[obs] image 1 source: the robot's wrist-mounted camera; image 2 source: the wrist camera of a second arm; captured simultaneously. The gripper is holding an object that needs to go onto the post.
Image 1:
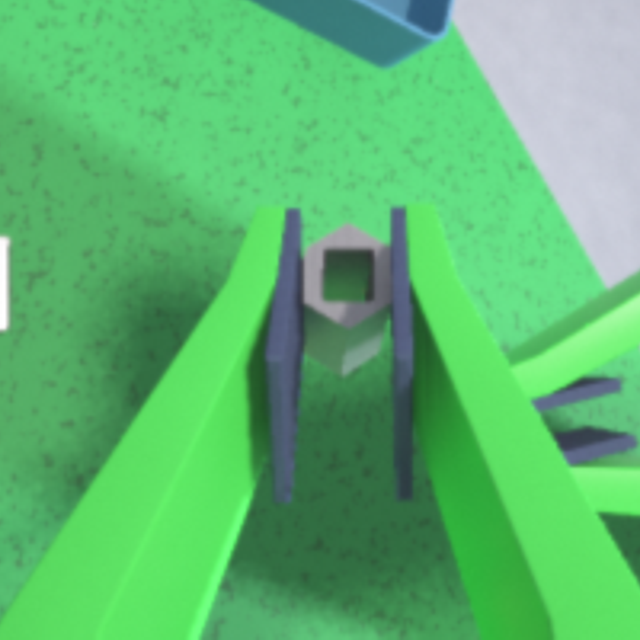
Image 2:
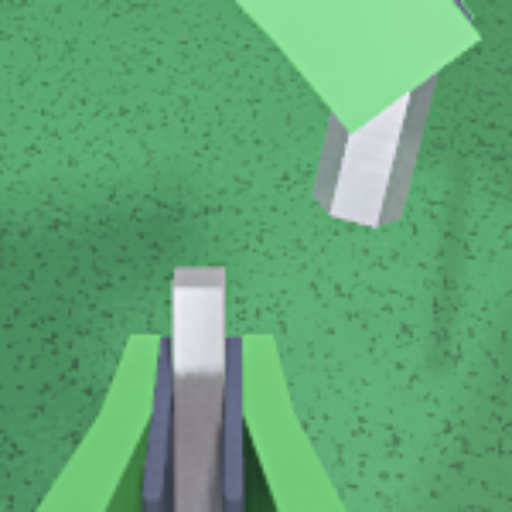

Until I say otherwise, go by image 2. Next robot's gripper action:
Swing the object's rear end 12° left and 5° away from the camera, pivoting on its leading end. Twist it 10° counterclockwise, as seen from its rear end. Shift the object 21 mm left and 24 mm towards the camera. Then slide it straight on.
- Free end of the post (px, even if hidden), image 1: (514, 453)
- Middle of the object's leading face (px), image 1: (341, 330)
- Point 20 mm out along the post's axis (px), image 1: (535, 473)
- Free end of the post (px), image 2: (199, 277)
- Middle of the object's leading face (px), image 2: (355, 208)
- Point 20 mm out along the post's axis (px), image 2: (198, 118)
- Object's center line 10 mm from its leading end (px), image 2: (371, 143)
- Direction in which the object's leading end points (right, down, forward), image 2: [-0.20, 0.96, 0.20]
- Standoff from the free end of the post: 1 mm
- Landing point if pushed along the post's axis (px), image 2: (355, 218)
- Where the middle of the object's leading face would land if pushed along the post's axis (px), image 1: (341, 330)
